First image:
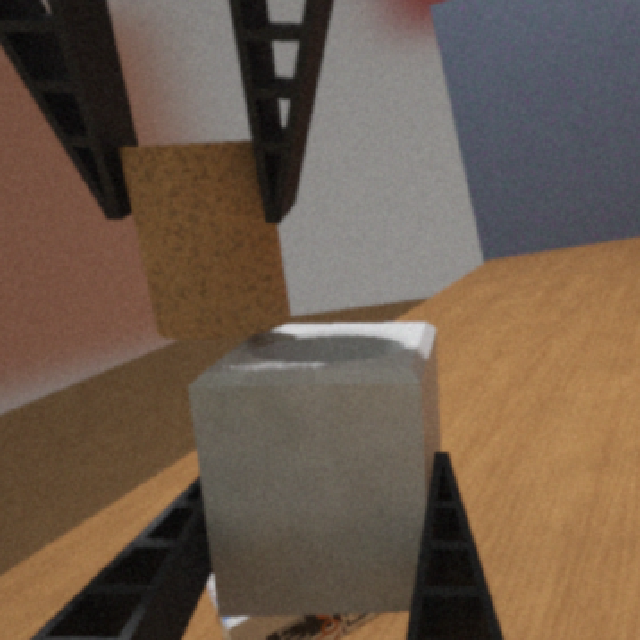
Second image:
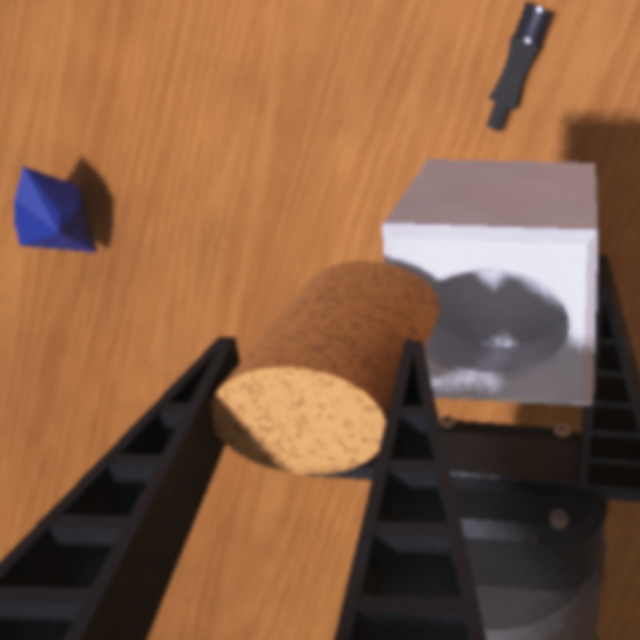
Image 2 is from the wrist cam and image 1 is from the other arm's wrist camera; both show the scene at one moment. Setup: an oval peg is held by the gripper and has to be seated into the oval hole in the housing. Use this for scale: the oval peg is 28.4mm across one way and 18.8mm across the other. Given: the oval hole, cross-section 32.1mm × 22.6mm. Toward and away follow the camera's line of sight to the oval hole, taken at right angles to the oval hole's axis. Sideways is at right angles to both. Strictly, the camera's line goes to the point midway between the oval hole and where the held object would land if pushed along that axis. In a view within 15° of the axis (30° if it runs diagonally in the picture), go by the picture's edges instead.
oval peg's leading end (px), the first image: (225, 325)
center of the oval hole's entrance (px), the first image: (330, 345)
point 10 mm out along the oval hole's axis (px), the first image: (326, 299)
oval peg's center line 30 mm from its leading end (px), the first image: (201, 188)
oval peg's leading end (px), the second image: (370, 304)
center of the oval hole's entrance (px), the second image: (490, 324)
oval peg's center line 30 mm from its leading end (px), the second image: (317, 389)
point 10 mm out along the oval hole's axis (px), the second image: (484, 348)
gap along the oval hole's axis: 3 mm
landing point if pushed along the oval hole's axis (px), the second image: (374, 297)
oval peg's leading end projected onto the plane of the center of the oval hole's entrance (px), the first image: (227, 340)
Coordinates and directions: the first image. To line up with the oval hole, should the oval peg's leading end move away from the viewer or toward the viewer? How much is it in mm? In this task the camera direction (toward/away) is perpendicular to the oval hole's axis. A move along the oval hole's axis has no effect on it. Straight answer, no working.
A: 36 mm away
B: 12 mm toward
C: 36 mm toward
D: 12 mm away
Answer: B
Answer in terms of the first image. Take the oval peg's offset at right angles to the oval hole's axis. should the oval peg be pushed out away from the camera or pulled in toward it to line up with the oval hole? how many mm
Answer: pulled in toward the camera, 12 mm
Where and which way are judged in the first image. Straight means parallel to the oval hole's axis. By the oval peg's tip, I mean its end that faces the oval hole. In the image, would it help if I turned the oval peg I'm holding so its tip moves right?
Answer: No
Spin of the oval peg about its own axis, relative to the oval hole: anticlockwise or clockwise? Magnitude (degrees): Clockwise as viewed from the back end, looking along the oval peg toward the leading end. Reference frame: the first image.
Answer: anticlockwise, 0.6°
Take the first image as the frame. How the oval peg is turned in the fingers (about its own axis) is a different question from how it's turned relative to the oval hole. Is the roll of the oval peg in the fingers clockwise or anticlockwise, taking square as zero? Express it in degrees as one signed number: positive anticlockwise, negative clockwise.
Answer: 0.2
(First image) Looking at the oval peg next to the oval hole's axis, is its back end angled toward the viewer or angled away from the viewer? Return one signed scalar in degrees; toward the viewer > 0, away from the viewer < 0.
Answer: 1.3
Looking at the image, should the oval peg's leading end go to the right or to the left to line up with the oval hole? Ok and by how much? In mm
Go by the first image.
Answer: right, 21 mm
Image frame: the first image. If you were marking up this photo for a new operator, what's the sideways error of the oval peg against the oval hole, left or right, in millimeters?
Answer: Left, 21 mm
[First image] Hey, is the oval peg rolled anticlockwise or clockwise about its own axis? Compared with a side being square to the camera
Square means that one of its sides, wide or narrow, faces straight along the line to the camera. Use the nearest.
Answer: clockwise
